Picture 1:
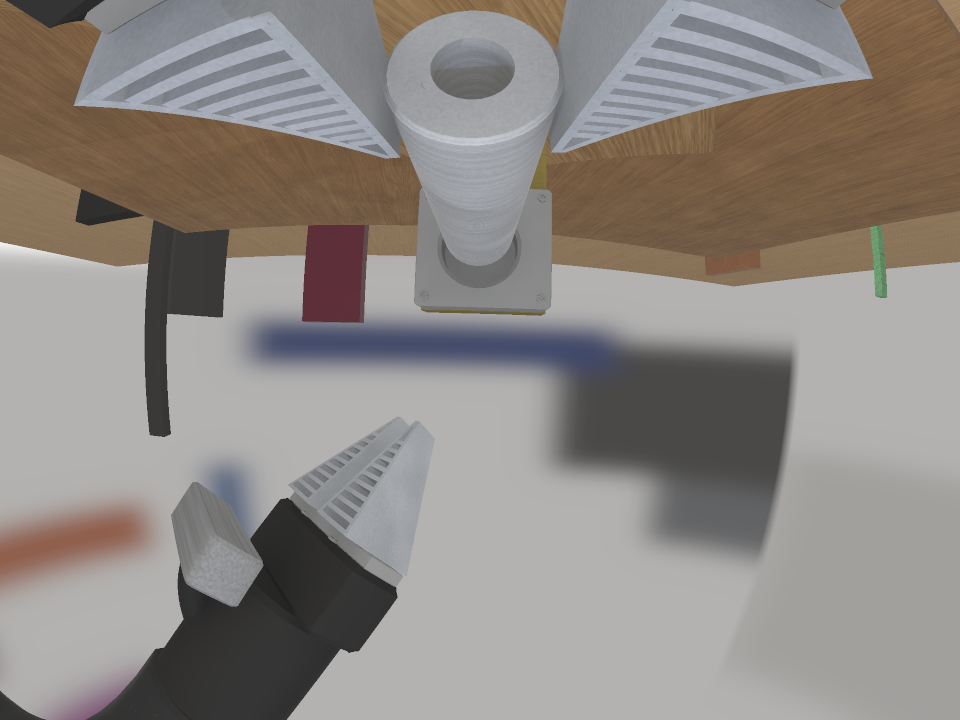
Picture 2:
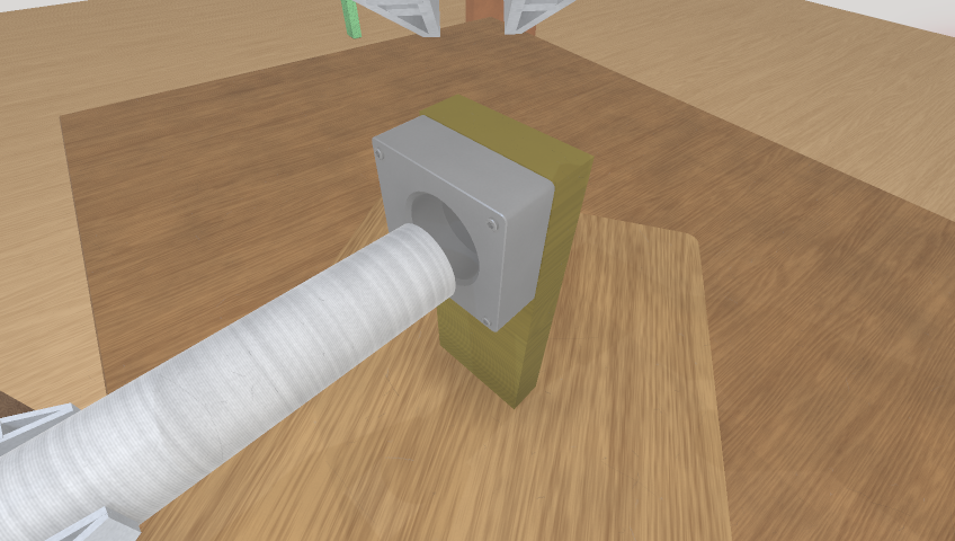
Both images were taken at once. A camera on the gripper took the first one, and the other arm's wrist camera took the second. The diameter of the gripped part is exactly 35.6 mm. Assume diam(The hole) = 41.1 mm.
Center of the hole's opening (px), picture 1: [479, 246]
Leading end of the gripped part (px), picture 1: [478, 232]
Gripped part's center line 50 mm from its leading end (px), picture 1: [477, 201]
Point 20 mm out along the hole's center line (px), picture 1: [478, 237]
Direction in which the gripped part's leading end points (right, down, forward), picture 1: [0.00, -0.07, 1.00]
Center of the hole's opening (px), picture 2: [440, 240]
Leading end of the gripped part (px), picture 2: [426, 261]
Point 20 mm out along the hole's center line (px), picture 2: [403, 265]
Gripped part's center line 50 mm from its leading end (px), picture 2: [319, 331]
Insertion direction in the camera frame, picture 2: [0.69, -0.53, 0.50]
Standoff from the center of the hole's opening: 9 mm
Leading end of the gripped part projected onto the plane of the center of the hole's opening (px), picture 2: [441, 251]
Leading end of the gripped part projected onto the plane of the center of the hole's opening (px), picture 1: [478, 236]

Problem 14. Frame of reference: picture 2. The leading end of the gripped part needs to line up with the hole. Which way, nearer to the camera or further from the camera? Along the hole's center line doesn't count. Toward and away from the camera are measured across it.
Nearer

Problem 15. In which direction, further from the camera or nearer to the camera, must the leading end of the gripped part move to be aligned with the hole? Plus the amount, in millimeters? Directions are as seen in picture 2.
Nearer, 4 mm

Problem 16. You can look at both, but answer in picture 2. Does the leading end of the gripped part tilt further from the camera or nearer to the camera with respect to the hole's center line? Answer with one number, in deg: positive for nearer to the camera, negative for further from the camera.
0

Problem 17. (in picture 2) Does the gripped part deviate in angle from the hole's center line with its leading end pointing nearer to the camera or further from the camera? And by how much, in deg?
0°

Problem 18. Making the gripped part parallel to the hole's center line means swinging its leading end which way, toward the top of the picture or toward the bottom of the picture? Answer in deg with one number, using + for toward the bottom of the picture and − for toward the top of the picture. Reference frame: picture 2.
-1

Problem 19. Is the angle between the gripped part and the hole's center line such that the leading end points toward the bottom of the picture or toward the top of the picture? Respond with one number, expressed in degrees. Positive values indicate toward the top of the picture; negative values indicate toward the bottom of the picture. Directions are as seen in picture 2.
-1

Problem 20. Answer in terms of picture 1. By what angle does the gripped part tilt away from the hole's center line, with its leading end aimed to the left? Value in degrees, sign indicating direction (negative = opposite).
1
